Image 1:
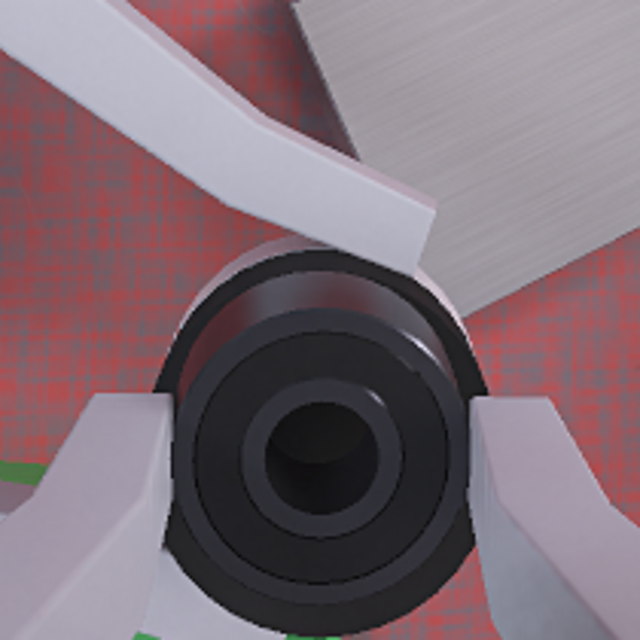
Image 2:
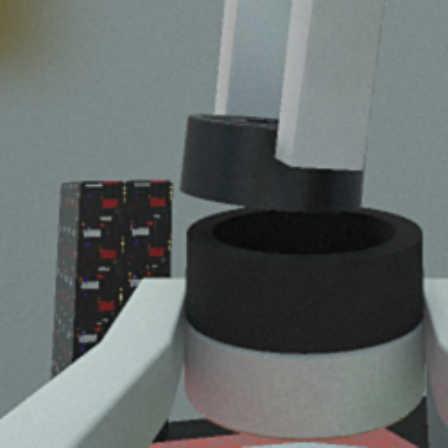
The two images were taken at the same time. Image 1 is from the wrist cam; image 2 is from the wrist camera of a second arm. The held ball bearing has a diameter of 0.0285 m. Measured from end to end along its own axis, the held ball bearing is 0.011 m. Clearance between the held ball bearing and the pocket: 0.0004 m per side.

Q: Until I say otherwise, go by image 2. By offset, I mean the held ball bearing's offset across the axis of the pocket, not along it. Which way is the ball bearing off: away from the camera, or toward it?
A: toward

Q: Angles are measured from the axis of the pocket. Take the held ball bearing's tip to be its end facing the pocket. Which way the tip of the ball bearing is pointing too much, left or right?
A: It points too much to the left.

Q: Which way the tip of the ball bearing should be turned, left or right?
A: It should be turned to the right.

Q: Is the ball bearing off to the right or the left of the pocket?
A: It's off to the left.

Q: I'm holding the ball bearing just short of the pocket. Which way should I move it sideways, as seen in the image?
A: Right.

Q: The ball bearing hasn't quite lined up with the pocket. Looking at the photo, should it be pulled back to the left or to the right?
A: It should be pulled back to the right.

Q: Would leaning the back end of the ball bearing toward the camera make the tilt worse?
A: No

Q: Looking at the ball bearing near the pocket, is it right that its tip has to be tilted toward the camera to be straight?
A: No

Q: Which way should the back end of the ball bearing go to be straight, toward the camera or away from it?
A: Toward the camera, by 5°.
